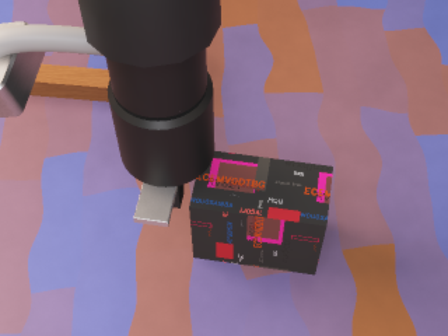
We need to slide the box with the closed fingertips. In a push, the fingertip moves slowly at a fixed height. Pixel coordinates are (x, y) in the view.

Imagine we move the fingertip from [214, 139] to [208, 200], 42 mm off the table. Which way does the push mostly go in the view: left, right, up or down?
down

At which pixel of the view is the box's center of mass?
[260, 214]

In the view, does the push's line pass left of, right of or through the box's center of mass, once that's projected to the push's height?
Left of it

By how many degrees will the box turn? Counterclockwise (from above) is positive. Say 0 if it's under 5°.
30
